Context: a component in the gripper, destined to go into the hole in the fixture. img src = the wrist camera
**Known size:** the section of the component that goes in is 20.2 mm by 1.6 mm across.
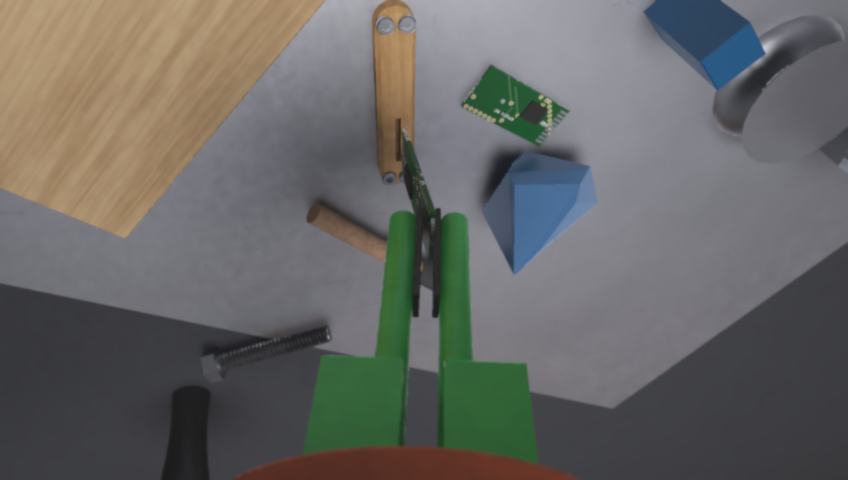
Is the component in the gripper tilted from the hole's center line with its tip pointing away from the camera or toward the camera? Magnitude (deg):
0 degrees
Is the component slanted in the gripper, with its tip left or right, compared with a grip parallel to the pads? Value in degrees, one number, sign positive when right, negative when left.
-14
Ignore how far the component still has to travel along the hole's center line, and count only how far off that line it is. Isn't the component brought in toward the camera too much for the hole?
Yes
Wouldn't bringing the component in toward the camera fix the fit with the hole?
No
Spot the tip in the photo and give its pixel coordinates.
(403, 151)
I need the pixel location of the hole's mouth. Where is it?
(398, 140)
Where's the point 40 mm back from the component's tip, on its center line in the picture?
(428, 226)
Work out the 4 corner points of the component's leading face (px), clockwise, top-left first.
(401, 127), (406, 126), (406, 173), (401, 173)
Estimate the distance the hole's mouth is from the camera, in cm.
23.4 cm
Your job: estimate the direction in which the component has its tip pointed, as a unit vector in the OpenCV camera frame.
[-0.22, -0.69, 0.69]
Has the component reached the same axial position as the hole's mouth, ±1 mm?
No
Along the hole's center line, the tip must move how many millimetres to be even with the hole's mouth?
23.2 mm
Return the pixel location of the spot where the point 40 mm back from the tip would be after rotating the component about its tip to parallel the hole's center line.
(428, 226)
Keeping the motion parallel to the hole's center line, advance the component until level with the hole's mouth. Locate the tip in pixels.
(392, 115)
